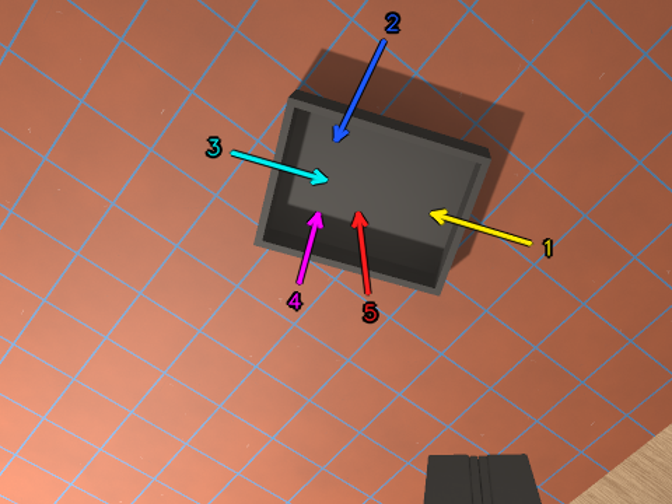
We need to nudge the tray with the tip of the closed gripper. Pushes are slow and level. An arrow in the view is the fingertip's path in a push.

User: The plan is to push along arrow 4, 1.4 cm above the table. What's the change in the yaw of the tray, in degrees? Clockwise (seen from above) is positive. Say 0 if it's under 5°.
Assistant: 15
